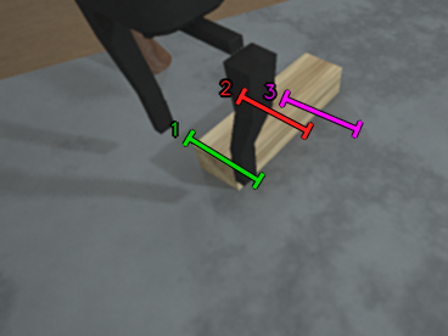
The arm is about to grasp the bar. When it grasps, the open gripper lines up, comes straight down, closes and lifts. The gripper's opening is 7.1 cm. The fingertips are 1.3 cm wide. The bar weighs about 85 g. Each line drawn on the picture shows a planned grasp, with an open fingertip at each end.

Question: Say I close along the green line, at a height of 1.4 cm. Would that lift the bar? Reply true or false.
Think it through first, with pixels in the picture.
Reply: Open fingertips: [189, 138] and [258, 180]
Way in: clear.
The fingers overlap it by 1.0 cm from their tips.
Width at the pads: 3.8 cm
Once gripped, the pads press on it head-on.
Weight: about 85 g
Center of mass: [275, 114], 6.4 cm horizontally from the middle of where it's gripped
The pads can hold that.
Answer: true
